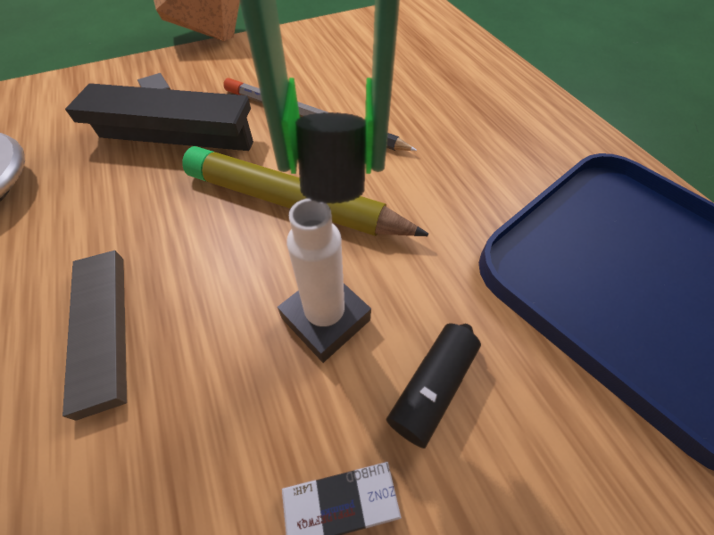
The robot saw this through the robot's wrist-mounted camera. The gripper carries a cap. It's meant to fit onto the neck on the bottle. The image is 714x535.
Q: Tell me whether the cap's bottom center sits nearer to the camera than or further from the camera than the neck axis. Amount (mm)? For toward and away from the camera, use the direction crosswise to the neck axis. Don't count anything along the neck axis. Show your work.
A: Bottom at [332, 189], neck at [310, 213]
Gap along the axis ≈ 7.4 mm
Pushed straight on, it lands at [333, 206]
Its miss has a component of 4.2 px further from the camera
Scale that way ≈ 2.56 px/mm
Offset = 4.2 / 2.56 = 1.6 mm
=> Further, 1.6 mm
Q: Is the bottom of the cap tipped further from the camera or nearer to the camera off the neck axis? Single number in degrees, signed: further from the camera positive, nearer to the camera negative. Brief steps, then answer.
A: Bottom at [332, 189]
10 mm back along its center line: [331, 154]
If it were straight, that would be at [330, 161]
The difference has a component of 9.1 px further from the camera
At about 2.6 px/mm, that's 9.1 / 2.6 = 3.5 mm
Its back end leans asin(3.5 / 10) = 20° that way, so its bottom points nearer to the camera
=> -20
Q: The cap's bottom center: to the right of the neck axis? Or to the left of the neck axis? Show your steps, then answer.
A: Bottom at [332, 189], neck at [310, 213]
Gap along the axis ≈ 7.4 mm
Pushed straight on, it lands at [333, 206]
Its miss has a component of 24.3 px to the right
Scale that way ≈ 3.4 px/mm
Offset = 24.3 / 3.4 = 7.1 mm
=> Right
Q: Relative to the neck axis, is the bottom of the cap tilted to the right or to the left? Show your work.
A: Bottom at [332, 189]
10 mm back along its center line: [331, 154]
If it were straight, that would be at [330, 161]
The difference has a component of 2.4 px to the right
At about 3.83 px/mm, that's 2.4 / 3.83 = 0.6 mm
Its back end leans asin(0.6 / 10) = 3° that way, so its bottom points to the left
=> Left
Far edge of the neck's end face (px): [308, 198]
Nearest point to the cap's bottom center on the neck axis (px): [307, 195]
